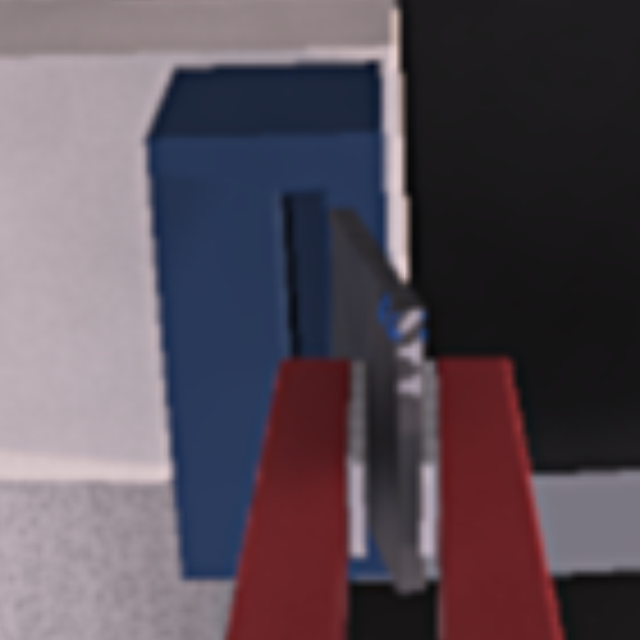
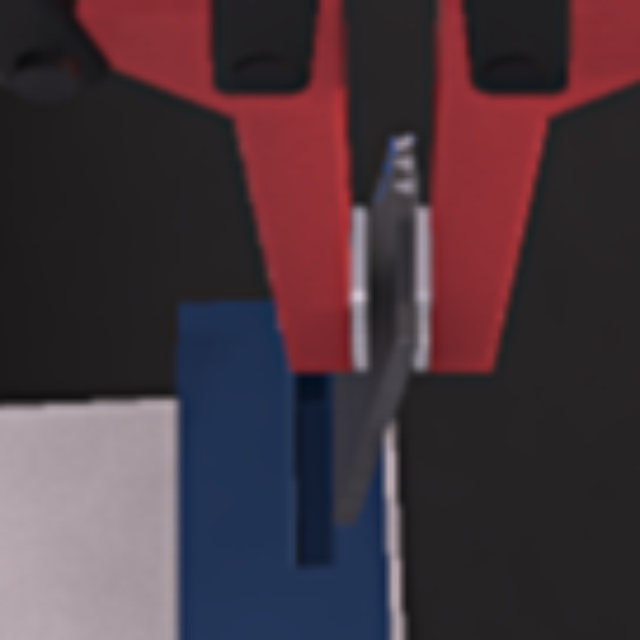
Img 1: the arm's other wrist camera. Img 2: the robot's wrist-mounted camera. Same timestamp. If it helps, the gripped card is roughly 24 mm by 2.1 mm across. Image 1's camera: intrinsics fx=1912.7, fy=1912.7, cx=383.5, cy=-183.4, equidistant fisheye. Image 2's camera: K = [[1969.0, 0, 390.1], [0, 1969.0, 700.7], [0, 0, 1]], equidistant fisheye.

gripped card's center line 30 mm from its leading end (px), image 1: [405, 445]
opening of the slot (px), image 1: [307, 320]

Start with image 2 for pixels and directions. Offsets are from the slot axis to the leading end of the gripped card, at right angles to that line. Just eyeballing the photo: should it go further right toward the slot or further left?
It should go further left.
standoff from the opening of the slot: 0.0043 m

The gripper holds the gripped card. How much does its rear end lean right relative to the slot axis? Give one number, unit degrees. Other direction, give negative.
11

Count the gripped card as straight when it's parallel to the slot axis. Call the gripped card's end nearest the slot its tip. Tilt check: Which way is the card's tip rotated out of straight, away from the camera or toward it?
The tip is rotated 5° toward the camera.

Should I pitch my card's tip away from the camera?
Yes.

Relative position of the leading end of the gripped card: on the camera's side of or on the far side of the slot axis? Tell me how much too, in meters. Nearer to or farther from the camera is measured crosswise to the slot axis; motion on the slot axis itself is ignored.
far side, 0.0005 m

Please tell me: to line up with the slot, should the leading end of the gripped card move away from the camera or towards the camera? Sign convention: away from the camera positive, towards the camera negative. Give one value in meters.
-0.0005
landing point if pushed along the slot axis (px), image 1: [343, 312]
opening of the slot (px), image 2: [311, 450]
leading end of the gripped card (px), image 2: [344, 425]
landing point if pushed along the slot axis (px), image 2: [345, 443]
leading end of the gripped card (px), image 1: [342, 330]
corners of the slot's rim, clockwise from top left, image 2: [292, 346], [326, 344], [332, 561], [296, 562]
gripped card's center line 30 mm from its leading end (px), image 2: [401, 247]

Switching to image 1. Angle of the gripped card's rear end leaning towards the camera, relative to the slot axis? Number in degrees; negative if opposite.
7

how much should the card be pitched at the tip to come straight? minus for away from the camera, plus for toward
+7°
